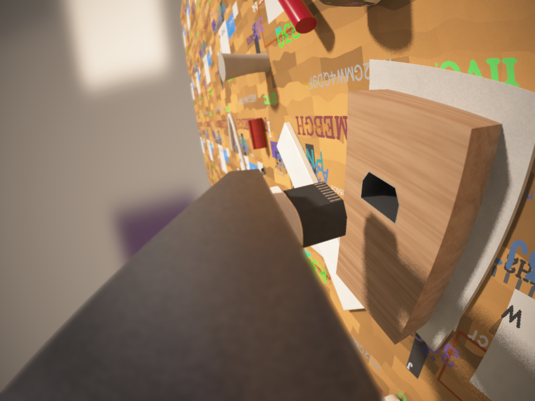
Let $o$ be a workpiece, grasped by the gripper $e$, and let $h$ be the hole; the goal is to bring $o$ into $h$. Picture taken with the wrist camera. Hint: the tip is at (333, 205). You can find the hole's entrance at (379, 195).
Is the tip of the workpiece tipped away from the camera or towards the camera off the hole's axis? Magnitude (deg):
5° towards
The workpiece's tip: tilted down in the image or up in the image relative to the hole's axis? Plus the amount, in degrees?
2° down
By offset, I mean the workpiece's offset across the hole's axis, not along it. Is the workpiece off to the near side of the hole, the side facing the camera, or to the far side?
far
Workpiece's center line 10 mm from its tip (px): (304, 212)
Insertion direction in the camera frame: [0.93, -0.25, 0.27]
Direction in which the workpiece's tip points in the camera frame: [0.95, -0.23, 0.19]
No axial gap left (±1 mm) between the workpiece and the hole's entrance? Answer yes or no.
No
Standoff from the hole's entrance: 17.8 mm
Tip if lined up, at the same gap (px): (337, 208)
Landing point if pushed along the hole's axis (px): (374, 192)
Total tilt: 5°
